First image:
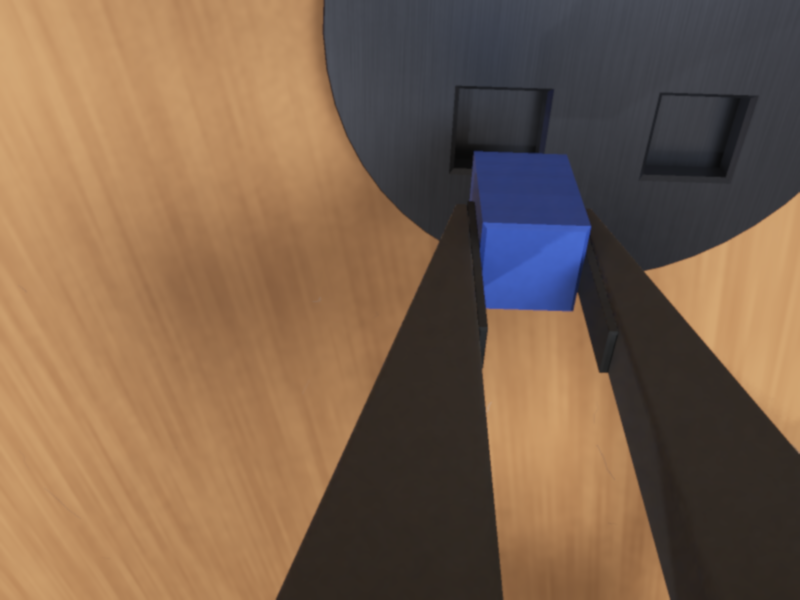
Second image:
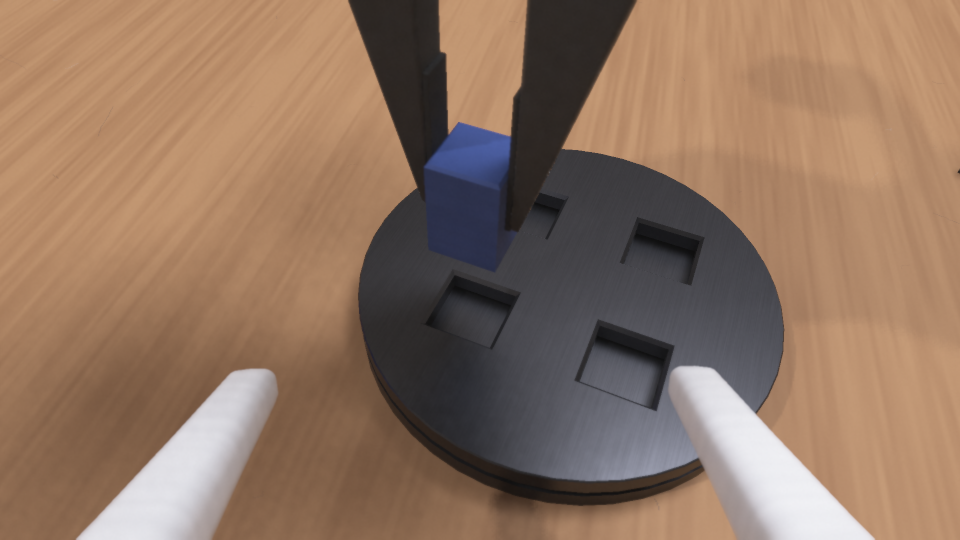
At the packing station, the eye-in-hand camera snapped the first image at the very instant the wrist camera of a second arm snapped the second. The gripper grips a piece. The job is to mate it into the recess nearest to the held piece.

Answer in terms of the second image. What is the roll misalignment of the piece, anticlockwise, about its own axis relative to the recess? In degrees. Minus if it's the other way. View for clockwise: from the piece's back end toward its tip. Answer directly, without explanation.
0

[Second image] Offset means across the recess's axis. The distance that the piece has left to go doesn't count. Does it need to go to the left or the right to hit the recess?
left

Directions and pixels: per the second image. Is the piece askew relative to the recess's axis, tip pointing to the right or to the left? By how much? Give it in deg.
0°

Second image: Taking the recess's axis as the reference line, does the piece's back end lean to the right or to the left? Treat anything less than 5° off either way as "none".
none
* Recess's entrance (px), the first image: (499, 133)
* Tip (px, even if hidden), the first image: (514, 192)
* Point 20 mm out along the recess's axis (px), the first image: (507, 175)
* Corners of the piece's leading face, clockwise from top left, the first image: (477, 153), (561, 156), (549, 228), (470, 225)
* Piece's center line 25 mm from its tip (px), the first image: (529, 264)
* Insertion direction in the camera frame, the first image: [0.02, -0.60, 0.80]
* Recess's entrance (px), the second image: (471, 307)
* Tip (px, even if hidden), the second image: (475, 239)
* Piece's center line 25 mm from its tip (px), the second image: (477, 159)
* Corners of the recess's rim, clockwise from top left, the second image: (454, 272), (516, 293), (489, 345), (425, 321)
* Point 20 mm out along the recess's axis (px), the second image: (472, 259)
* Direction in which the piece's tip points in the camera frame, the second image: [-0.02, 0.66, 0.75]
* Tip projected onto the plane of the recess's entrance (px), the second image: (474, 307)
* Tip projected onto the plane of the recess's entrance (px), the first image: (502, 131)
